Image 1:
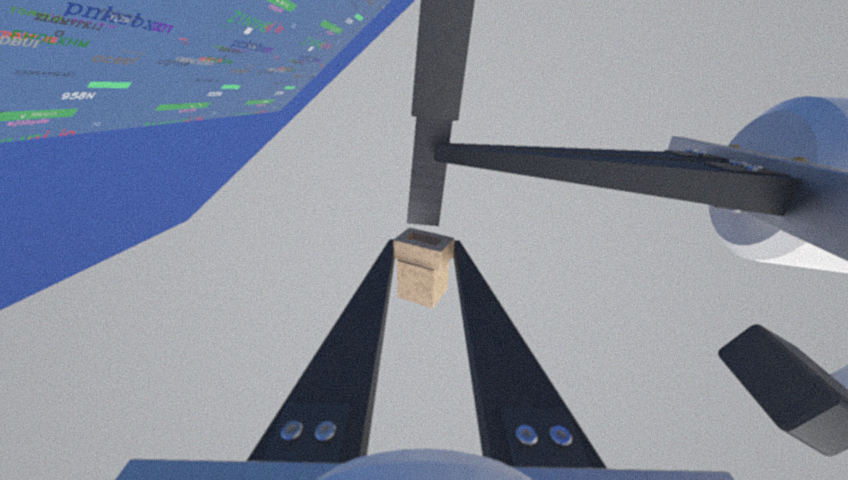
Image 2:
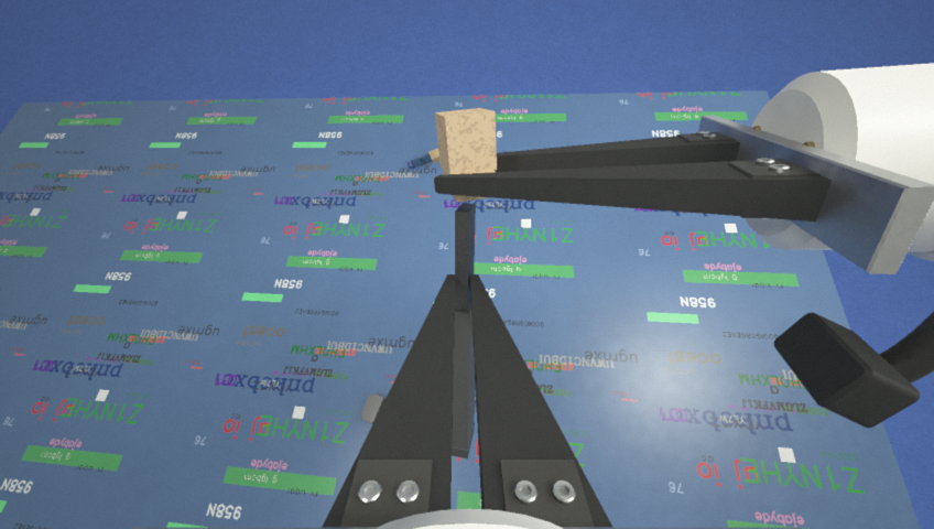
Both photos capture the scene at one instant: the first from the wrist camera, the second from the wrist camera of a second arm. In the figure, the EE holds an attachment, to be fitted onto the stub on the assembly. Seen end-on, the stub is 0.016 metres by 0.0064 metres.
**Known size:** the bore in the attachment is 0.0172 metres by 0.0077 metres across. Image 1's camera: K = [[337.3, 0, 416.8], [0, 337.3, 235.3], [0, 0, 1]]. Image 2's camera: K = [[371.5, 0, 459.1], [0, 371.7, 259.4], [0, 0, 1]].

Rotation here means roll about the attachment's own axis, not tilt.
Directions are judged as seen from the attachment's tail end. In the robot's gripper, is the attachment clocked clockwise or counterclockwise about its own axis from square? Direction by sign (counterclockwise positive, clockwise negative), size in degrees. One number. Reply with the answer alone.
27

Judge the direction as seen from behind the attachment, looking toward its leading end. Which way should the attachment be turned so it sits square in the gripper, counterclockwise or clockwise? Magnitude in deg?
27° clockwise

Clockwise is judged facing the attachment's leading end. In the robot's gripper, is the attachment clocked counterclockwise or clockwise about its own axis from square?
clockwise

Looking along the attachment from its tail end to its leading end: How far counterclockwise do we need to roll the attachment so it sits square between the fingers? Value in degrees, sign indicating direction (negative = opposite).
-27
